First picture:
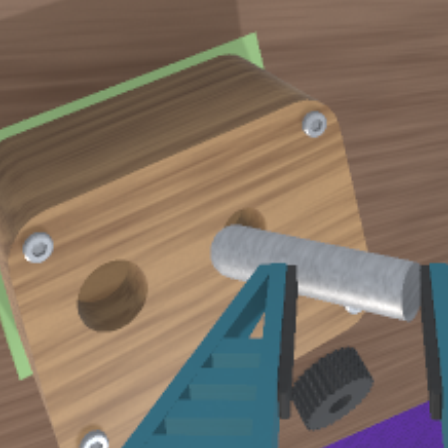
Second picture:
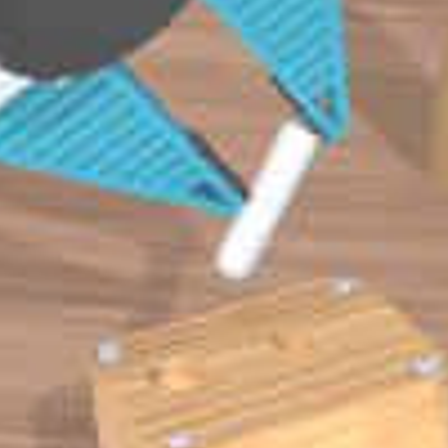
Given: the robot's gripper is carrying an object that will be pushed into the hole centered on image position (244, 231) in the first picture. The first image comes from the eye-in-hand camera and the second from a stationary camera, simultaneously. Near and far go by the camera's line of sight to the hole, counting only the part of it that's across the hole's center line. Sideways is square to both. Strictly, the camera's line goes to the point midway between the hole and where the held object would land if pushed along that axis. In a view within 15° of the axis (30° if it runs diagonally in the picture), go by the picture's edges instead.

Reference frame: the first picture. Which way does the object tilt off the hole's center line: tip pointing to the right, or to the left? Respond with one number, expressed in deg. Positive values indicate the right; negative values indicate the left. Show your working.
Tip at (215, 246)
30 mm back along its center line: (371, 282)
If it were straight, that would be at (291, 331)
The difference has a component of 93.9 px to the right
At about 7.04 px/mm, that's 93.9 / 7.04 = 13.3 mm
Its rear end leans asin(13.3 / 30) = 26° that way, so its tip points to the left
So: -26

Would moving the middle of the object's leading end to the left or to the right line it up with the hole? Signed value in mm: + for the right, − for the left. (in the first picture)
5.4

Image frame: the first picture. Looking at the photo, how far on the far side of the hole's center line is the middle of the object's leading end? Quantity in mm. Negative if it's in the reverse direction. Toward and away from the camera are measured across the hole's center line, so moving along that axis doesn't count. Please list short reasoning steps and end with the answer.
The first picture: tip at (215, 246), hole at (244, 231)
The second picture: tip at (227, 275), hole at (293, 339)
Let g be the gap along the axis, d the offset away from the first picture's camera, and s the offset to the right in the first picture
s ≈ -5.4 mm
In the first picture it looks -2.1 mm out along the axis: 0.54 g + 0.84 d + 0.02 s = -2.1
In the second picture it looks 14.6 mm out along the axis: 0.87 g - 0.34 d + 0.37 s = 14.6
Solving: g = 14.5 mm, d = -11.7 mm
So: -11.7
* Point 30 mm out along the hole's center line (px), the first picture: (316, 303)
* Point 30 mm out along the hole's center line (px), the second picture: (279, 214)
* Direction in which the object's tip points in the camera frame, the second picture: [-0.41, 0.88, 0.22]
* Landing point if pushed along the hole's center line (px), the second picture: (234, 335)
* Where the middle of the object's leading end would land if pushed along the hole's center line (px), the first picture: (186, 215)
